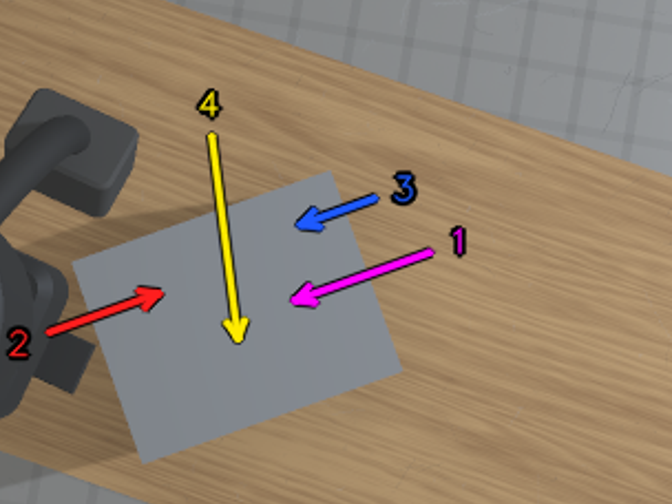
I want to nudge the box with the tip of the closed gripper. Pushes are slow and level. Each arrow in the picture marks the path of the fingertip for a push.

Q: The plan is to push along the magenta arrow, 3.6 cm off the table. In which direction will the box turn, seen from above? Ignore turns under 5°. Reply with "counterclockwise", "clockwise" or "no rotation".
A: no rotation

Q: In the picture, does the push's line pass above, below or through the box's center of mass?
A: Through it

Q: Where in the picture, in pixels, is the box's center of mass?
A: (237, 317)

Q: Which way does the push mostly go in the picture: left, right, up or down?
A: left

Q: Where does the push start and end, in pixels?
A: From (430, 252) to (295, 300)
